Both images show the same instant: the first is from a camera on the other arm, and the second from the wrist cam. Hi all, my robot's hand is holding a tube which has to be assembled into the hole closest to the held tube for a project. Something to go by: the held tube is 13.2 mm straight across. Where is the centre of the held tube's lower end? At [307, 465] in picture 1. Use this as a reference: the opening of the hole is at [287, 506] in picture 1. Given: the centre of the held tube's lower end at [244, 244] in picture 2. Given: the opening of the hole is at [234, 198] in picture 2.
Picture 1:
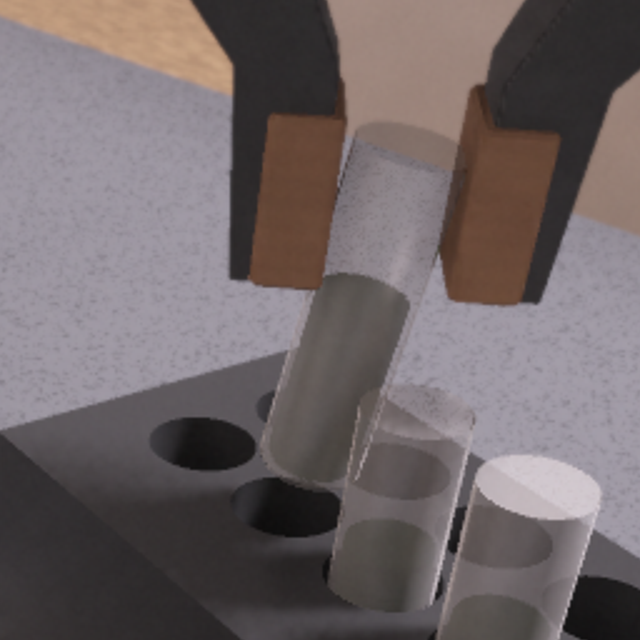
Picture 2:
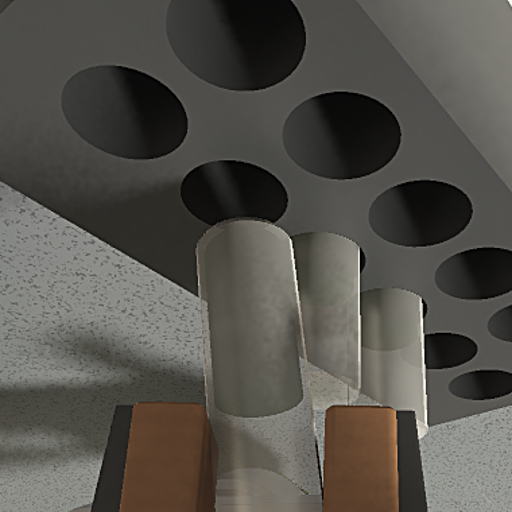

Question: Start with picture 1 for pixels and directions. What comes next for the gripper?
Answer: Swing the tube's tail end 8 degrees left, pivoting on its tip. Move the tube 0.002 m left and 0.001 m away from the camera. Then guide it straight in.
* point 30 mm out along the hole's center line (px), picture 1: [321, 290]
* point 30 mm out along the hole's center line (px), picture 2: [218, 390]
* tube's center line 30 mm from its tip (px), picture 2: [263, 447]
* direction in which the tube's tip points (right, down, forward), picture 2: [-0.13, -0.91, 0.38]
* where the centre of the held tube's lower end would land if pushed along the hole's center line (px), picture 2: [247, 203]
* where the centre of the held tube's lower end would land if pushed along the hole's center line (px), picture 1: [300, 511]
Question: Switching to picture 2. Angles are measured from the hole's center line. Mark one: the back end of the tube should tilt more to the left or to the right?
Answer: left
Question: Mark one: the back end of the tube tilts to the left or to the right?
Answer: right
